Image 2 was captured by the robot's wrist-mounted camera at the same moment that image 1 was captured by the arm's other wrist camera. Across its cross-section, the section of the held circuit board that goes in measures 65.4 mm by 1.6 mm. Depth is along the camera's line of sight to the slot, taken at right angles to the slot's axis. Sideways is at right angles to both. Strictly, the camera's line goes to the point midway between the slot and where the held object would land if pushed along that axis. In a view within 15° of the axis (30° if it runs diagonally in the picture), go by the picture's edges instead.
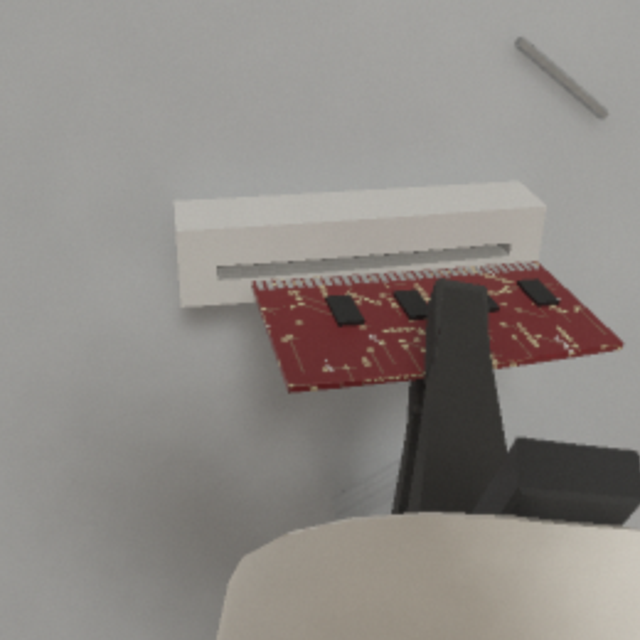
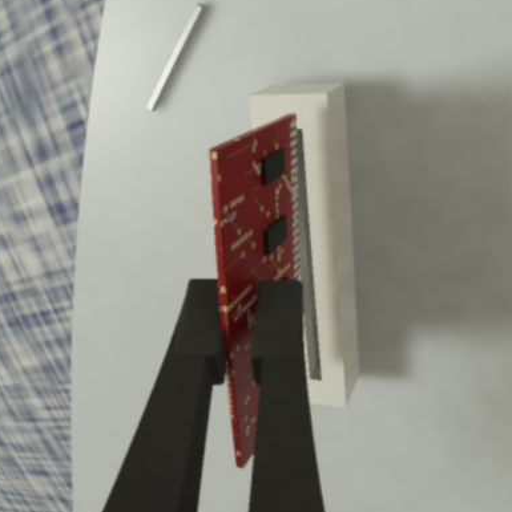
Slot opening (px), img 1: [370, 262]
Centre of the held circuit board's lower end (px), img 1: [403, 274]
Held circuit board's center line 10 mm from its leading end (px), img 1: [419, 296]
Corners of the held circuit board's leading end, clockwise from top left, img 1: [257, 280], [532, 260], [531, 267], [257, 287]
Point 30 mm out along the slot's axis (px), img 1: [411, 337]
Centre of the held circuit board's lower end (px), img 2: [296, 255]
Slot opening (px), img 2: [306, 266]
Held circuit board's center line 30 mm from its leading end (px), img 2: [241, 314]
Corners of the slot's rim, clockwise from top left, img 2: [288, 128], [302, 128], [322, 380], [309, 379]
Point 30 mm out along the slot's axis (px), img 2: [260, 328]
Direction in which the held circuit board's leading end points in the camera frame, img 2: [0.30, -0.24, 0.92]
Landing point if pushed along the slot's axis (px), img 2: [304, 245]
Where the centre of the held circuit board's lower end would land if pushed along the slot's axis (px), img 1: [394, 260]
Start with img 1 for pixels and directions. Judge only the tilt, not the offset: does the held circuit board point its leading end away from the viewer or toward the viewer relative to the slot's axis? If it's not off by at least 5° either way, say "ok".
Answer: ok
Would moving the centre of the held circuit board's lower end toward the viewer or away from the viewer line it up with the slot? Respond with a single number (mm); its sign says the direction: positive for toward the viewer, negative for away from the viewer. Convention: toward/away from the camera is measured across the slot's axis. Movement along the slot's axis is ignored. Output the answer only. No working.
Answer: 3
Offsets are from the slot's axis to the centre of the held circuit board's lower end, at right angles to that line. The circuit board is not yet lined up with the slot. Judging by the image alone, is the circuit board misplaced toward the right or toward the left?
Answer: Toward the right
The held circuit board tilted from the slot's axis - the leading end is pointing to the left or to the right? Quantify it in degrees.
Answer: Left, 2.8°
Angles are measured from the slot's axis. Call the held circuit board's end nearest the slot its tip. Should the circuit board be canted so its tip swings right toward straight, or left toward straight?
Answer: Right
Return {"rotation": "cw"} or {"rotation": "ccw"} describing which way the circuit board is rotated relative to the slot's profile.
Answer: {"rotation": "cw"}
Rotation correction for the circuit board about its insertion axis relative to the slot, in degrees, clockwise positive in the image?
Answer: -2.5
